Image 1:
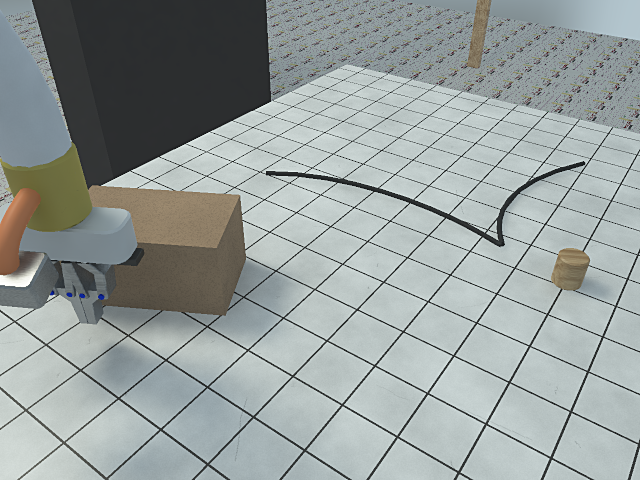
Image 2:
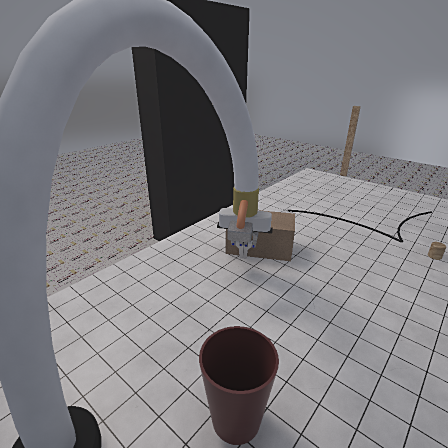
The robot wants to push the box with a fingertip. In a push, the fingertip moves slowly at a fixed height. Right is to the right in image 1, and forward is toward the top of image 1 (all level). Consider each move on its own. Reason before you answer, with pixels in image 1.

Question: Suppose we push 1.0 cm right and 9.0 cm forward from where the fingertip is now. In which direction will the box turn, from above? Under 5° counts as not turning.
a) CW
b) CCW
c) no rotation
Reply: Center of mass: (156, 248)
Path: (92, 317) to (134, 251)
Looking along the push, its line passes 2.6 cm left of the center of mass.
Pushing on the left turns it clockwise.
Answer: a

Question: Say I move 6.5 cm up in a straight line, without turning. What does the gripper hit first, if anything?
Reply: Path of the gripper's tip: (92, 317) to (71, 254)
Height above the table: 2.6 cm to 9.1 cm
Nothing is in the way.
Answer: Nothing

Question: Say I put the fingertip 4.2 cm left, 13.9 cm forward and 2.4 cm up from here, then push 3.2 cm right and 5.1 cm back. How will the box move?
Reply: Center of mass: (156, 248)
Path: (90, 202) to (106, 231)
Looking along the push, its line passes 3.4 cm right of the center of mass.
Pushing on the right turns it counterclockwise.
Answer: It slides, and turns counterclockwise by about 25° (seen from above).

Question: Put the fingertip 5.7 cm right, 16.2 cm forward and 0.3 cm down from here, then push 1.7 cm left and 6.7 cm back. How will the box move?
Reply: Center of mass: (156, 248)
Path: (197, 211) to (167, 249)
The line of the push goes through the center of mass.
That leaves almost no lever to turn it.
Answer: It slides along with almost no turn.
